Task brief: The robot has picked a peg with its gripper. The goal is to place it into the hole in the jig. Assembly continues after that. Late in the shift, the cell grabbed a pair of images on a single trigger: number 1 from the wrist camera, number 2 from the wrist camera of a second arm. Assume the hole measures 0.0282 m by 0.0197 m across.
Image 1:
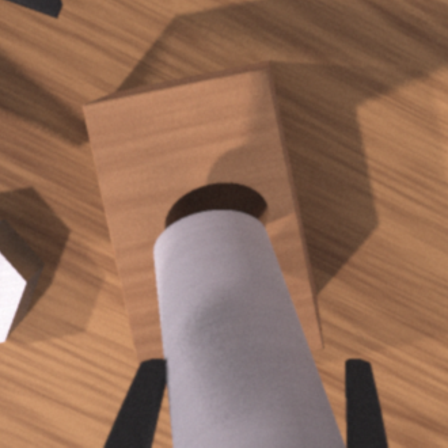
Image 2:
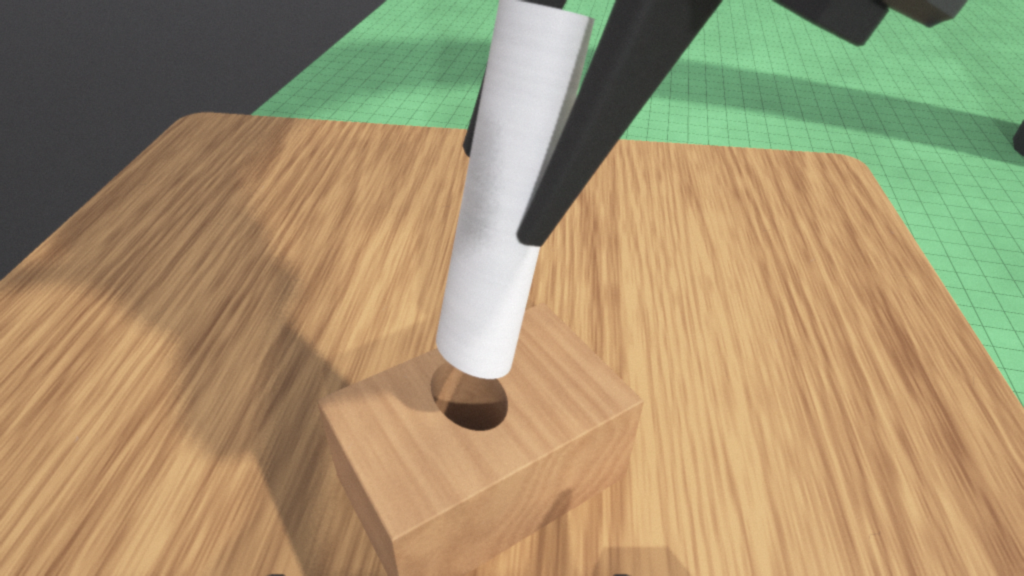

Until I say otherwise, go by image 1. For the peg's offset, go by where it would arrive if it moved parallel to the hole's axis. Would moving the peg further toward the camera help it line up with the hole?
Yes

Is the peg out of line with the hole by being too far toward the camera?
No

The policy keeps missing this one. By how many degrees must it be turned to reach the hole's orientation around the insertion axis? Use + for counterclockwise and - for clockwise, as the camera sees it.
11°

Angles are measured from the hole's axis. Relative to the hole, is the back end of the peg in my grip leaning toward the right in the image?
Yes

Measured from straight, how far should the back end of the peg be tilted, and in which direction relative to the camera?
13°, toward the camera

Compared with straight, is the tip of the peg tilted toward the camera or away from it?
The tip is tilted 13° toward the camera.

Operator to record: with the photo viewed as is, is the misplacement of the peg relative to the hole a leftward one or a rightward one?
Rightward
